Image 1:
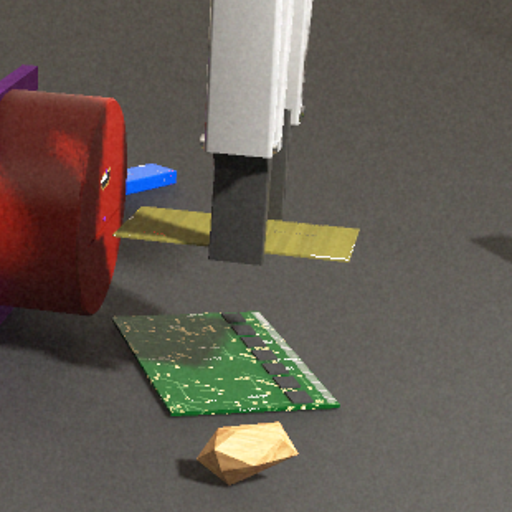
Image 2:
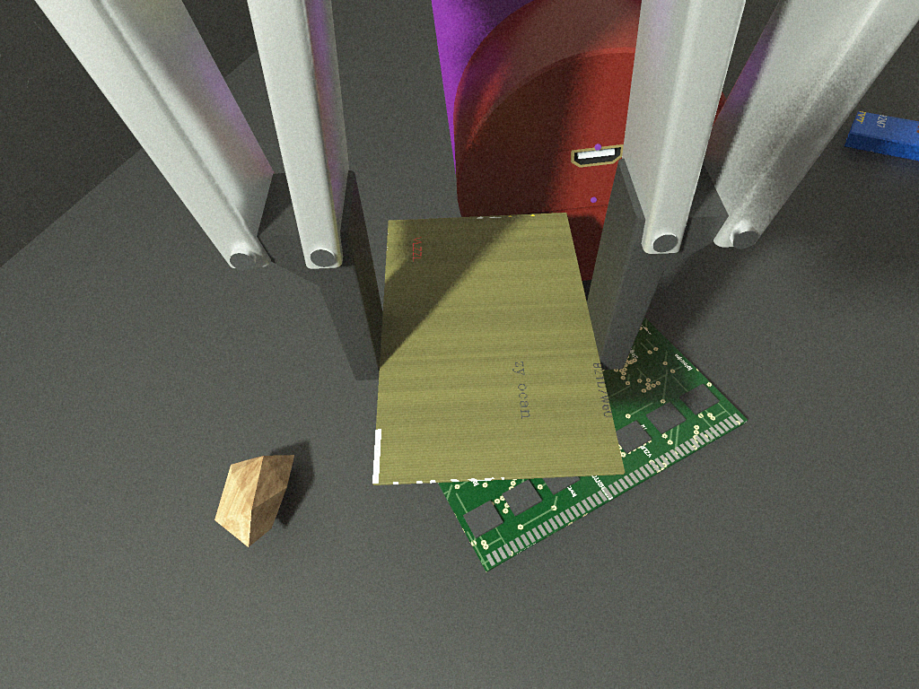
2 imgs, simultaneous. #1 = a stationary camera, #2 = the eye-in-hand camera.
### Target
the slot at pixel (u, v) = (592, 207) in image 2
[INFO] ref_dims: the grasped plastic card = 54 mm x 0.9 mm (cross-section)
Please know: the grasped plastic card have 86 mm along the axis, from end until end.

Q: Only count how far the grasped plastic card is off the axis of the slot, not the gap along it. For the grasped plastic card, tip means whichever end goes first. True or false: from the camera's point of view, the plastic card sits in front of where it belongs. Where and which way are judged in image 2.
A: True

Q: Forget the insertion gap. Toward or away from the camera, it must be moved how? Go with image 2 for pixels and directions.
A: Away from the camera

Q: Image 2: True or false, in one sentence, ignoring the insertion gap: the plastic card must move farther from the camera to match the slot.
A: True, it must move farther from the camera.

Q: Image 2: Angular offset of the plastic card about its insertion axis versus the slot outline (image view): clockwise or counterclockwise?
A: clockwise

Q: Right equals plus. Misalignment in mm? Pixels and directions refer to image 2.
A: -36 mm

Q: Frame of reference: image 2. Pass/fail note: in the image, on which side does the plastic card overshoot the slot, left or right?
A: Left

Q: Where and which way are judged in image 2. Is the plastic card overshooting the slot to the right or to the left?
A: left
